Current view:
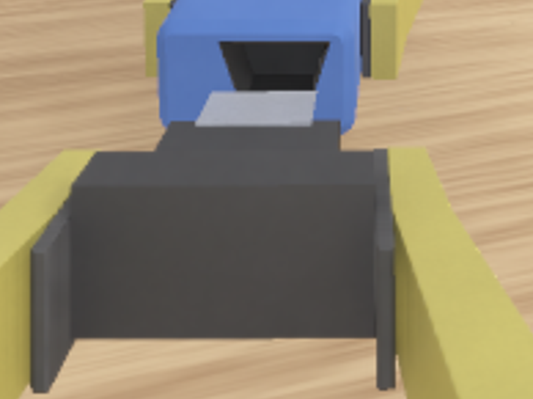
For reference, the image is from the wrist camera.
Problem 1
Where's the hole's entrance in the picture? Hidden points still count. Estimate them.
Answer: (274, 75)

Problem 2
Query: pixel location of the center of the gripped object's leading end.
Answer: (264, 122)

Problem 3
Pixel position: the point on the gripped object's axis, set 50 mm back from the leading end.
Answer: (230, 235)

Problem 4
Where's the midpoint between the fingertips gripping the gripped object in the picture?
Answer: (244, 205)

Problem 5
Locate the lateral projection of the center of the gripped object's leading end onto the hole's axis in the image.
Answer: (260, 120)

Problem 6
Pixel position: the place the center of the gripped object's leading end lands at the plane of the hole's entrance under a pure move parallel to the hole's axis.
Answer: (278, 77)

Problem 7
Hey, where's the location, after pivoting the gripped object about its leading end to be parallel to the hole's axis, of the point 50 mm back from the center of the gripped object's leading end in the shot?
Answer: (216, 285)

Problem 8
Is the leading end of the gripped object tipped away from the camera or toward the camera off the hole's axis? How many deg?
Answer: Away, 8 degrees

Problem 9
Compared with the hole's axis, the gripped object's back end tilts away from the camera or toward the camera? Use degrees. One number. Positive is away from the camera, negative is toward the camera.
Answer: -8
